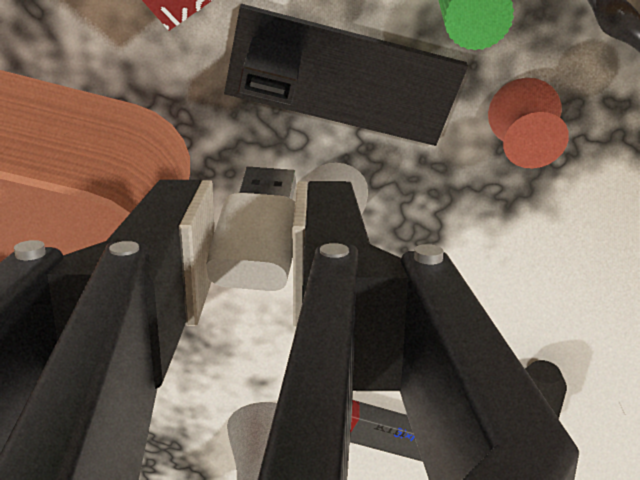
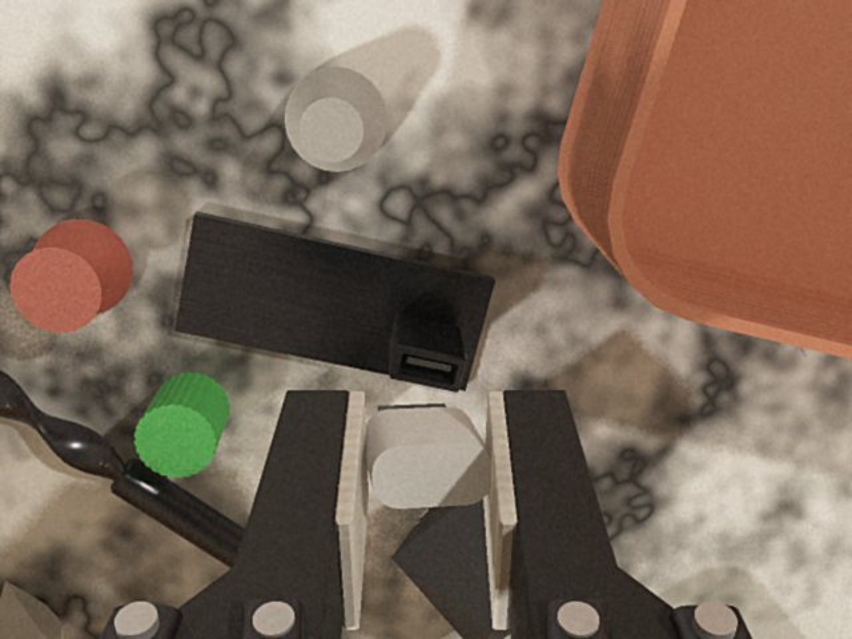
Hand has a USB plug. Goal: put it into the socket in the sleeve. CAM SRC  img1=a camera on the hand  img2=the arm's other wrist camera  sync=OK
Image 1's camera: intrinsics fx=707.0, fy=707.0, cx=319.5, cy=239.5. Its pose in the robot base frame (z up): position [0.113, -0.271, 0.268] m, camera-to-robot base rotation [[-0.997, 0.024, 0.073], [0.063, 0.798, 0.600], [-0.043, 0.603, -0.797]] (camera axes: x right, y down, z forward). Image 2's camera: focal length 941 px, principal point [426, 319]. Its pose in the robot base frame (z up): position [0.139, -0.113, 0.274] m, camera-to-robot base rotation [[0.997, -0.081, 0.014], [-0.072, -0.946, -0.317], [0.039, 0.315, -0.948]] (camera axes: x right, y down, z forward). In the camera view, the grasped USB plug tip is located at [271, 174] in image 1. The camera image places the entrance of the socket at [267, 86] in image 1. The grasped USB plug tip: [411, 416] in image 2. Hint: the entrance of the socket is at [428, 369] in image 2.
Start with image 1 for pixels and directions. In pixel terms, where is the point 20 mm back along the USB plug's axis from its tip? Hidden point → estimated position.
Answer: [256, 233]
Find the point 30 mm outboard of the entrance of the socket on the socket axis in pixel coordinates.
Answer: [255, 139]
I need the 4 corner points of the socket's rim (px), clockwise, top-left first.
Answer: [247, 73], [291, 83], [287, 99], [244, 89]
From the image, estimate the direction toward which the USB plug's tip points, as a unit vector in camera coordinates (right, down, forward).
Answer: [0.12, -0.72, 0.69]
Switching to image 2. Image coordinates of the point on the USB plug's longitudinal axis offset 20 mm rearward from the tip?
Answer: [423, 449]
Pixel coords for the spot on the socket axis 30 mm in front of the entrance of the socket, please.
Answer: [435, 428]
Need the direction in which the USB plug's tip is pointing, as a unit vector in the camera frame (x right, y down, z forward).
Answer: [-0.11, -0.16, 0.98]
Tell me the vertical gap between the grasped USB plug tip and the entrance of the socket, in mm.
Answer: 37.0 mm
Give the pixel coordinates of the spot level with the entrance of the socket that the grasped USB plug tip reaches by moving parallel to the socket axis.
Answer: [407, 344]
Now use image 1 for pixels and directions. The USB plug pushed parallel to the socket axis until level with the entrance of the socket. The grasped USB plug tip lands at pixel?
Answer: [284, 105]
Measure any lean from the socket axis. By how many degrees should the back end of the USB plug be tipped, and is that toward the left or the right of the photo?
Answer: 2°, toward the right.
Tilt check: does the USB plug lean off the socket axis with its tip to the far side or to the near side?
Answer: Near side
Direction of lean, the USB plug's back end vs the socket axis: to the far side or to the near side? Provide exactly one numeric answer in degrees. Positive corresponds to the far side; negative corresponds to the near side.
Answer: 10
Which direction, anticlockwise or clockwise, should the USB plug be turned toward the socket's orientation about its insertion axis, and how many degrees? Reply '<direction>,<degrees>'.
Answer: clockwise,14
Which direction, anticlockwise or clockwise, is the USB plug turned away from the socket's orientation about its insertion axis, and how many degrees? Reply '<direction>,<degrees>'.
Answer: anticlockwise,14
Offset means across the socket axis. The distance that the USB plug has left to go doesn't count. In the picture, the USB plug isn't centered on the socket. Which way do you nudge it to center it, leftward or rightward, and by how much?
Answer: Leftward, 5.6 mm
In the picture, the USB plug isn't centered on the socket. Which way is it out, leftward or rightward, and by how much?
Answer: Rightward, 5.6 mm
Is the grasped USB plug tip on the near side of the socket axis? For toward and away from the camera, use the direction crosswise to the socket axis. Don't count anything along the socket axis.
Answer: No
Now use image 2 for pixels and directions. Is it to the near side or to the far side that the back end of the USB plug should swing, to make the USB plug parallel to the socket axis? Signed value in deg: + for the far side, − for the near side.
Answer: 9
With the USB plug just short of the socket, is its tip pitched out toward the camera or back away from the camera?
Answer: Back away from the camera
